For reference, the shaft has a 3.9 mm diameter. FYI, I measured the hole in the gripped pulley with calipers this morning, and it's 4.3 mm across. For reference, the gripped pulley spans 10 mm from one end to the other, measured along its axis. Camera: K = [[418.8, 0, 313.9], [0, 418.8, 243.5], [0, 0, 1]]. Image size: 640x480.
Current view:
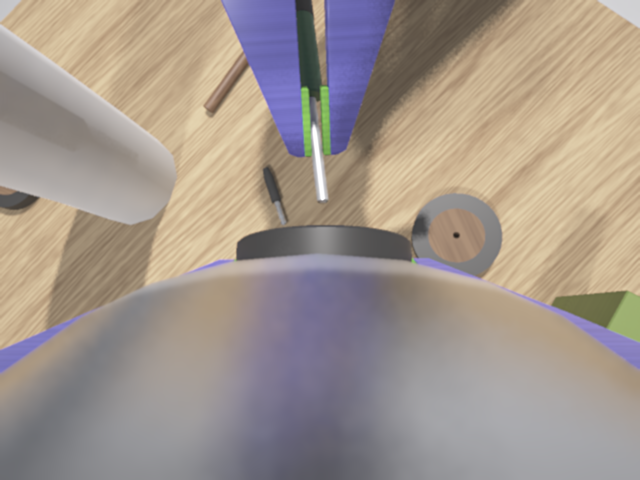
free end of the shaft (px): [323, 203]
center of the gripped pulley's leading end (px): [323, 245]
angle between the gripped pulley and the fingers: 65°
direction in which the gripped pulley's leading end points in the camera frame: [0.00, -0.98, 0.20]
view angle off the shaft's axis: 73°
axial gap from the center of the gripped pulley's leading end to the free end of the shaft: 14.5 mm
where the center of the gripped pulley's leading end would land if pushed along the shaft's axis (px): [318, 201]
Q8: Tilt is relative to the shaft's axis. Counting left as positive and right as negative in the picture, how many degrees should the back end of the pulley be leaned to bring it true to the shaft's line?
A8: -6°
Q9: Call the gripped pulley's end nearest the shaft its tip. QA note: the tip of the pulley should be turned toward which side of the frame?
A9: Left
